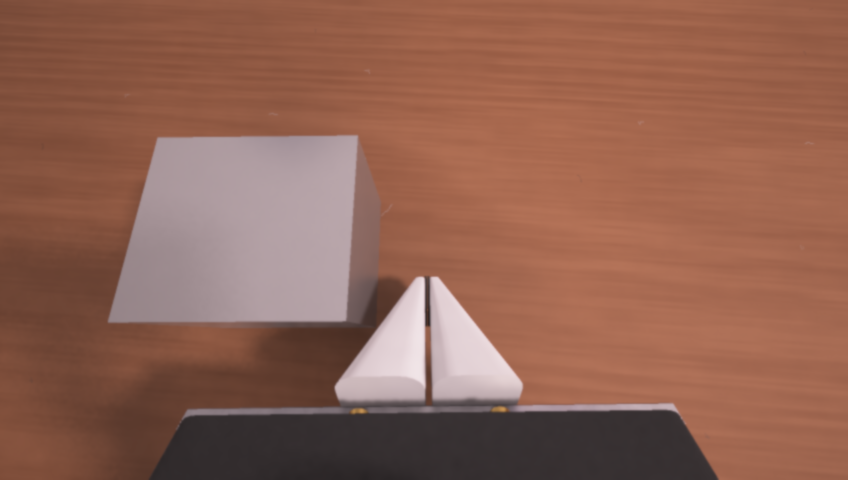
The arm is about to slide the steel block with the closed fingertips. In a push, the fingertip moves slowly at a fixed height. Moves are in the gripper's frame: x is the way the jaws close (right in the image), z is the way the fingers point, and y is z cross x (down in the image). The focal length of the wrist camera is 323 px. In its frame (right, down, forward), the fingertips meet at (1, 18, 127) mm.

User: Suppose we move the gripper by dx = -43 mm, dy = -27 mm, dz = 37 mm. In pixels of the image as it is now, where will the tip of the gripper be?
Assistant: (326, 180)

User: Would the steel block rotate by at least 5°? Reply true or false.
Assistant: true

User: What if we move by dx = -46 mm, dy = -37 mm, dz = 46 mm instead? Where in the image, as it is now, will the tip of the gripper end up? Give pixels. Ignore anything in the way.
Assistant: (320, 151)
